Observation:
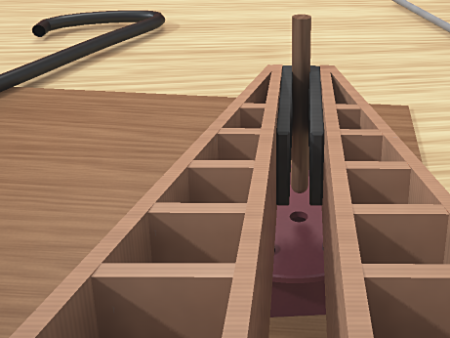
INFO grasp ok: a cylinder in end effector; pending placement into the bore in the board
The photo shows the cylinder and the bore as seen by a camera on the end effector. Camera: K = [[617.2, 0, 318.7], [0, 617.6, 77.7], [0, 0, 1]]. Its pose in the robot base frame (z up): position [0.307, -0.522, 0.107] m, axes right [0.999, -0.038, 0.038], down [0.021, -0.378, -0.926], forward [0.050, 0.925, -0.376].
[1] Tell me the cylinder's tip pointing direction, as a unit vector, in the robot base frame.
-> [0.02, -0.02, -1.00]
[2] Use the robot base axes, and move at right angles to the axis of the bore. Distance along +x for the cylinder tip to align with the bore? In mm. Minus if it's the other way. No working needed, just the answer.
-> 0.0
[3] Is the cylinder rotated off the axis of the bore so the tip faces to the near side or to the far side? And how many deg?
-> Near side, 1 degree
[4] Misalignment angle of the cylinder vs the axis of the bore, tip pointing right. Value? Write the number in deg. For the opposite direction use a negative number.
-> 1
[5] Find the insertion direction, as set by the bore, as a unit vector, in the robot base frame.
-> [0.00, 0.00, -1.00]
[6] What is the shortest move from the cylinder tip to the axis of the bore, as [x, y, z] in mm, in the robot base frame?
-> [0.0, -0.1, 0.0]
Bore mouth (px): [298, 216]
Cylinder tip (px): [299, 192]
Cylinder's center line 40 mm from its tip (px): [301, 36]
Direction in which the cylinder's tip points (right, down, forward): [-0.02, 0.93, 0.35]
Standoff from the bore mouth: 7.1 mm
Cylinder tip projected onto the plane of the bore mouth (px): [298, 216]
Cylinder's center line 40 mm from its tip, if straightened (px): [304, 37]
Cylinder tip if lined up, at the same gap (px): [299, 192]
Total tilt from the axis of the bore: 2 degrees
